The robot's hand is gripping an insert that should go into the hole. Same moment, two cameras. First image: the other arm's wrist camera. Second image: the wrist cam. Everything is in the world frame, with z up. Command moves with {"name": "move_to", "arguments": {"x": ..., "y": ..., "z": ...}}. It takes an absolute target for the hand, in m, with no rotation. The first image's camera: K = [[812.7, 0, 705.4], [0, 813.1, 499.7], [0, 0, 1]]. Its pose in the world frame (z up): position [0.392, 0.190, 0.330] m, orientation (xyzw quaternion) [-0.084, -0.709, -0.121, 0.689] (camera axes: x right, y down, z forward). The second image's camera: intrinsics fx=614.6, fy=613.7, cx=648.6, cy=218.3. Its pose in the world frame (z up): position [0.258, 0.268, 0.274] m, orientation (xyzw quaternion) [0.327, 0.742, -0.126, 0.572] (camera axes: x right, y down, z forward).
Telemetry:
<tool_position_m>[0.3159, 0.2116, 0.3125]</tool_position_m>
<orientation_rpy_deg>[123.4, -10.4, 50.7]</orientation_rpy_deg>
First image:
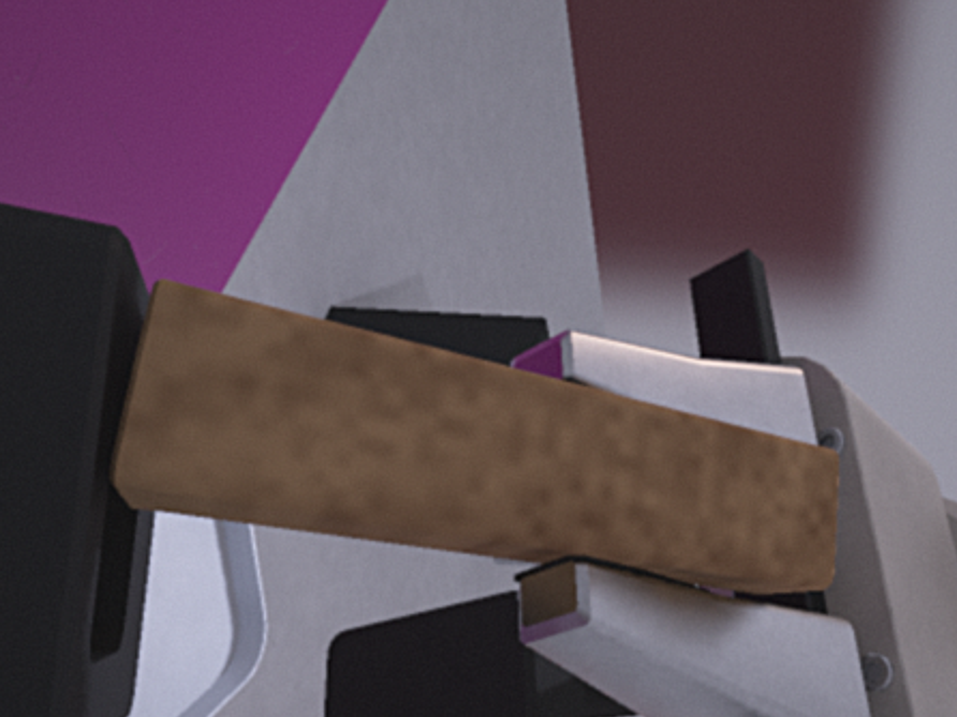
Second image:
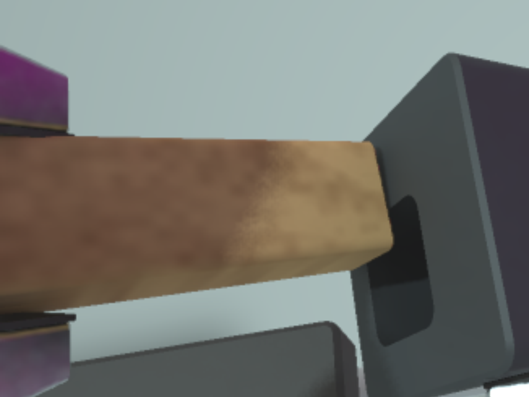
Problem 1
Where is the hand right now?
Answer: [0.3159, 0.2116, 0.3125]
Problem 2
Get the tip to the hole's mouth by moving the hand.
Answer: {"name": "move_to", "arguments": {"x": 0.3163, "y": 0.2239, "z": 0.3091}}
